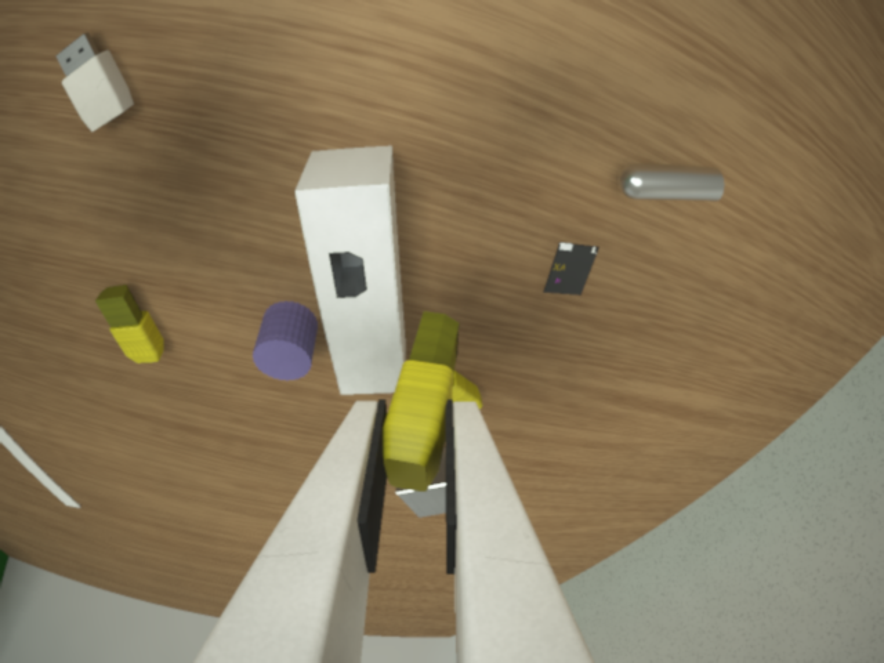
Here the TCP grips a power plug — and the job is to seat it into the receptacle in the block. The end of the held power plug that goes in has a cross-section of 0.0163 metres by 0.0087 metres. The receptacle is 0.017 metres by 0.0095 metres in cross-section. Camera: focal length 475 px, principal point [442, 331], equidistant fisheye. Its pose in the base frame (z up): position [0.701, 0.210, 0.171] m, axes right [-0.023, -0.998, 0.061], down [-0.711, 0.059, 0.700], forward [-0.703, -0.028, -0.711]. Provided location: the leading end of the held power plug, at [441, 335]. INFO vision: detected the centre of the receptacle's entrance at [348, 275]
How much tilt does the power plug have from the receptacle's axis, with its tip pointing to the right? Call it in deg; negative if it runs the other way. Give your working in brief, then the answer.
Tip at [441, 335]
30 mm back along its center line: [415, 437]
If it were straight, that would be at [450, 435]
The difference has a component of 33.2 px to the left
At about 4.67 px/mm, that's 33.2 / 4.67 = 7.1 mm
Its tail end leans asin(7.1 / 30) = 14° that way, so its tip points to the right
Answer: +14
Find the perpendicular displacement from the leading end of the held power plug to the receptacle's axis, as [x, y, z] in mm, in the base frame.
[-2.3, 26.6, 0.0]
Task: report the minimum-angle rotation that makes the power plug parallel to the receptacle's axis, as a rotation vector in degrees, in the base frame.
[14, 3, 0]
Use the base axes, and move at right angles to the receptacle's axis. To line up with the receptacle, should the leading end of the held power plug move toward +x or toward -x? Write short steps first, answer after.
Move to the right ≈ -26.1 mm, along [-0.12, -0.99, 0.00]
Move away from the viewer ≈ 5.3 mm, along [-0.99, 0.12, 0.00]
x: -26.1 × -0.12 + 5.3 × -0.99 = -2.1 mm
Answer: -x
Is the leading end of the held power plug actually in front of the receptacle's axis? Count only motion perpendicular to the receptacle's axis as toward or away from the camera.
Yes
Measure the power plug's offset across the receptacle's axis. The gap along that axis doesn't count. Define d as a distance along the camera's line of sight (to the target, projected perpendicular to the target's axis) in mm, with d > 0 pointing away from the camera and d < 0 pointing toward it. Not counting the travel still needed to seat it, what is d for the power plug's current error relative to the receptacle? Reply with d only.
-5.3
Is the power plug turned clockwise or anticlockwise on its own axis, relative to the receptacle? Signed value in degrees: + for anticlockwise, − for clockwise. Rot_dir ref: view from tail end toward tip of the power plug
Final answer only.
0
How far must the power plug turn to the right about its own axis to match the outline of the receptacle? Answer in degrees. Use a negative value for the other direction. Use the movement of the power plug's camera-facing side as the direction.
0
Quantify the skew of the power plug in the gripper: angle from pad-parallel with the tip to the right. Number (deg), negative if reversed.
+11
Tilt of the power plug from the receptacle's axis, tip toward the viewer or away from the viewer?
Toward
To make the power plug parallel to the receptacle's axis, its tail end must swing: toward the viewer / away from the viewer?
Toward
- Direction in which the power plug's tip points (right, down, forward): [0.18, -0.73, 0.66]
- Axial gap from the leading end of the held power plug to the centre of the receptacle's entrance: 30.4 mm
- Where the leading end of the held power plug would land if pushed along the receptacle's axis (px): [435, 263]
